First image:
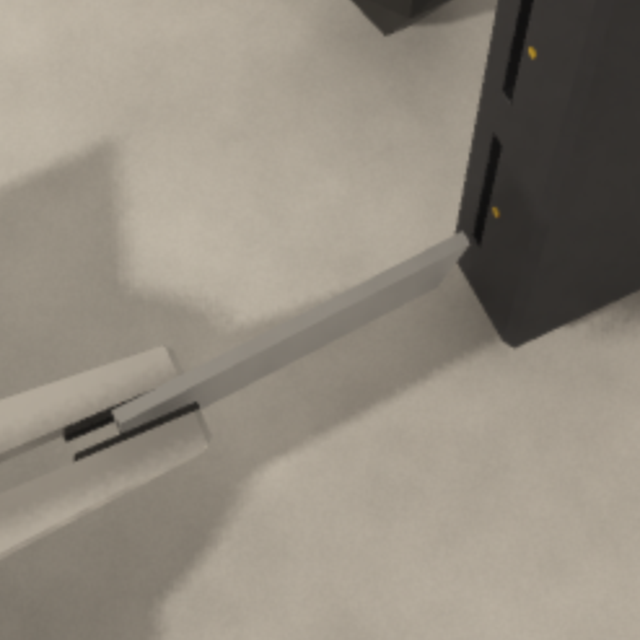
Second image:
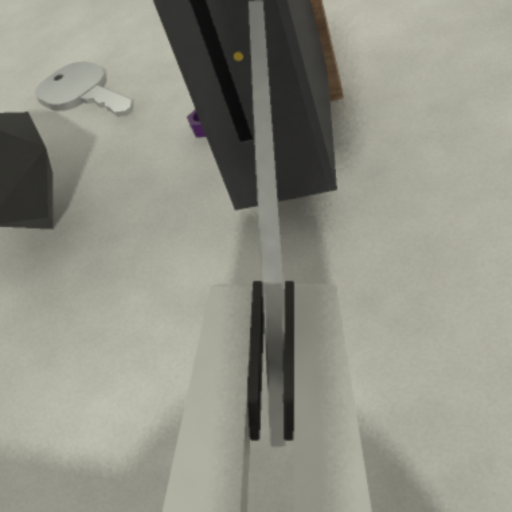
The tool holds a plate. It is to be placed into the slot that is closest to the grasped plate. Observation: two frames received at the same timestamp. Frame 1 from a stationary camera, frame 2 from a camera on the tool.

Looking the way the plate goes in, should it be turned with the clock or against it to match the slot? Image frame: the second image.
Against it
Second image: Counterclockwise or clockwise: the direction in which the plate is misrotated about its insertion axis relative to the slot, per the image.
clockwise
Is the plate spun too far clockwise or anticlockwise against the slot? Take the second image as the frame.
clockwise
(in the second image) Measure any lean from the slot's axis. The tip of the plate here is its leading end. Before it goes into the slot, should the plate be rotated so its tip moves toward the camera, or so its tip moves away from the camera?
It should be rotated so its tip moves away from the camera.
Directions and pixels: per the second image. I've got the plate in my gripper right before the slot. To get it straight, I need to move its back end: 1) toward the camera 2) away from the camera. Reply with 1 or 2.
1
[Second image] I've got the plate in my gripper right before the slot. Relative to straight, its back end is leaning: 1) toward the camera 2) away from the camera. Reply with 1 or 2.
2
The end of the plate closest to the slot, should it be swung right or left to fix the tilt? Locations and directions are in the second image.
It should be swung right.
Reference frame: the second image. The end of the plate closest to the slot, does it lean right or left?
It leans left.
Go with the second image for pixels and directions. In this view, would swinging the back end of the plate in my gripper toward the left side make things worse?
No
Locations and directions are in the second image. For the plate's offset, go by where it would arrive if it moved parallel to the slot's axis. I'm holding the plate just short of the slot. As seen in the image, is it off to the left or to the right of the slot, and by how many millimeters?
To the right, 9.2 mm
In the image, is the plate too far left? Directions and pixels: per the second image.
No
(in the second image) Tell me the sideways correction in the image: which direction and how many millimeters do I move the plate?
Left, 9.2 mm
